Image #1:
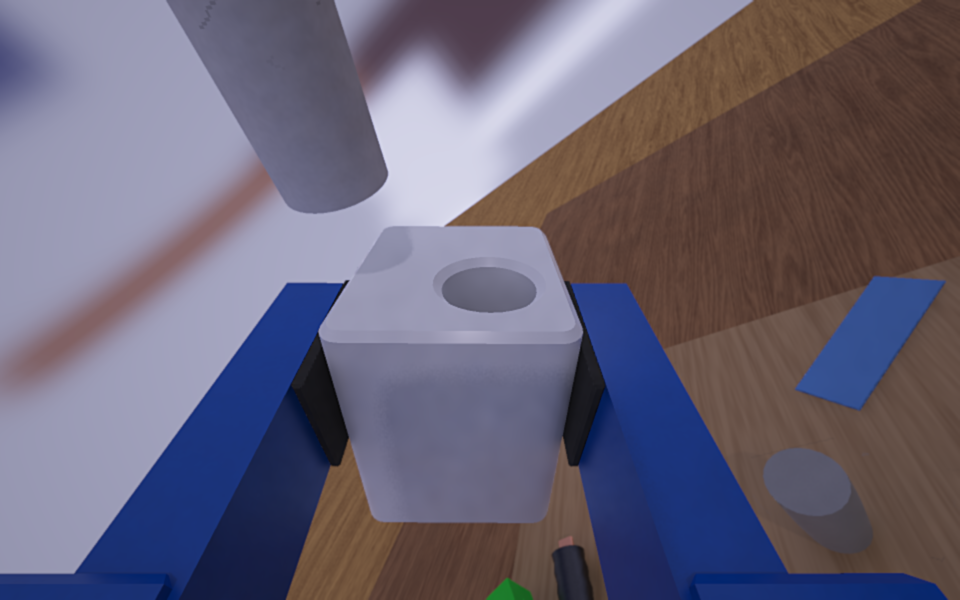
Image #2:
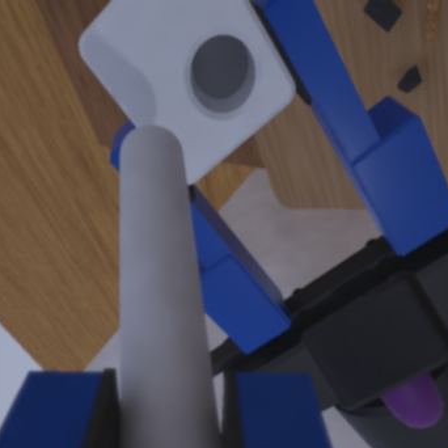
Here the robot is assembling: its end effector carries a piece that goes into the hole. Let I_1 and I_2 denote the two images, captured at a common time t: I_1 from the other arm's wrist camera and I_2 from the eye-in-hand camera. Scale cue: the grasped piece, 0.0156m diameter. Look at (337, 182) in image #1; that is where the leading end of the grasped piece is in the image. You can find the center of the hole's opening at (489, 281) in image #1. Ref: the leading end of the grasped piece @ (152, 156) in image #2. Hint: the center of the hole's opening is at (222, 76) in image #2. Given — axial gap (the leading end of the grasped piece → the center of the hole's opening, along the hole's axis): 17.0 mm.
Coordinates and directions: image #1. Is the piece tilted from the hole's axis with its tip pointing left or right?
right
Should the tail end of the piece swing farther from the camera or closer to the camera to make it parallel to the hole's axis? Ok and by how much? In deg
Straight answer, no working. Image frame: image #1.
15 degrees farther
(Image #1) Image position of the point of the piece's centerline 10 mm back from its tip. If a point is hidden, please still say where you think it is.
(306, 112)
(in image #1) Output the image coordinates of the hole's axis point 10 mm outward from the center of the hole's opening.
(490, 227)
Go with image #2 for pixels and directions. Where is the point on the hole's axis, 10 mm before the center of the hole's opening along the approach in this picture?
(224, 81)
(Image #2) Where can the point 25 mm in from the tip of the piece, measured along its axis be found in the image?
(156, 221)
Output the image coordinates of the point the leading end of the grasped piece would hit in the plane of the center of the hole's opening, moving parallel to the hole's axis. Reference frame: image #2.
(157, 141)
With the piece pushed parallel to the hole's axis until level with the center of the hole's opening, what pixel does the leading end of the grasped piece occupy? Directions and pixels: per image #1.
(357, 282)
